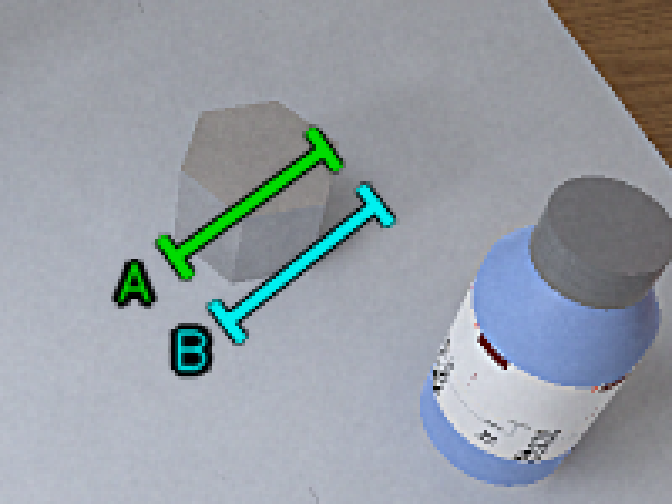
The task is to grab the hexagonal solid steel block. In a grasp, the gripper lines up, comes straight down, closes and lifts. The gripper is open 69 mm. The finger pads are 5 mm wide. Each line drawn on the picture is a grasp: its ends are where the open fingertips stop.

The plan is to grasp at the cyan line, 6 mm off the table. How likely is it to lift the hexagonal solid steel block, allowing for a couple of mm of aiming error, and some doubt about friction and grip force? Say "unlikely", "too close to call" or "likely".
unlikely
